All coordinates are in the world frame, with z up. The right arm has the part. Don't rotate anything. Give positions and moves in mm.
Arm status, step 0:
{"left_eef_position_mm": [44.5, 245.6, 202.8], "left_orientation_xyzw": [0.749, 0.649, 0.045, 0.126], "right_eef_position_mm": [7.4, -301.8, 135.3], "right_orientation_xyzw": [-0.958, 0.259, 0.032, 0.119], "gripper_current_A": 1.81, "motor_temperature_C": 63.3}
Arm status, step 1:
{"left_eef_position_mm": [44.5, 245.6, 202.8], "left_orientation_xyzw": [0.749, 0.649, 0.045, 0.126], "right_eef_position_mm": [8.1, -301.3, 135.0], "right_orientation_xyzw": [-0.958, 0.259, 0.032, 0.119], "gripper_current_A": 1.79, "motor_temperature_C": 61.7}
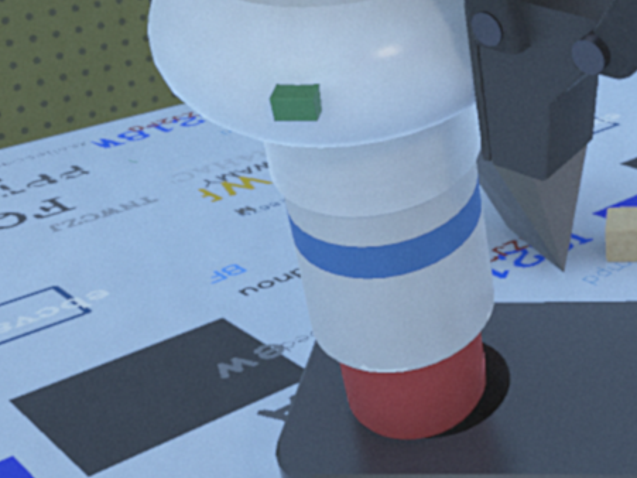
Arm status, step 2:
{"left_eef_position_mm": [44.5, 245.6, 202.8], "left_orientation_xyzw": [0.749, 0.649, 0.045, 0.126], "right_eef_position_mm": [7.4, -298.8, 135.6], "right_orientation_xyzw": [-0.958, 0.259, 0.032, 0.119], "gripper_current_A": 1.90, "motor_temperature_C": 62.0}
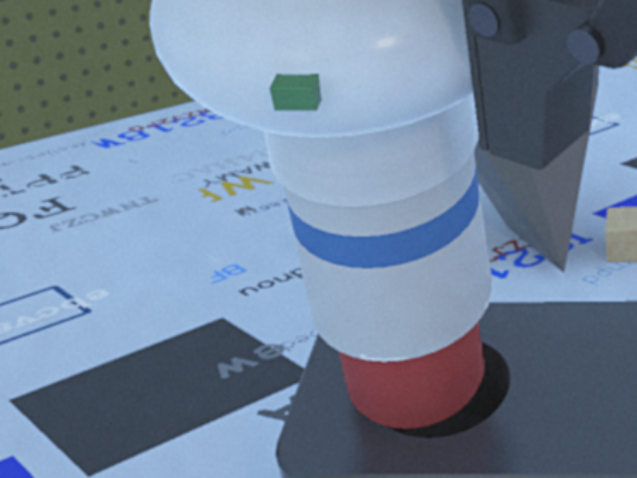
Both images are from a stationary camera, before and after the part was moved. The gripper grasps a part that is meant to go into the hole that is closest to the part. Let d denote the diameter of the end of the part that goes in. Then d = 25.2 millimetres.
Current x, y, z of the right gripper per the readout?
[7.4, -298.8, 135.6]
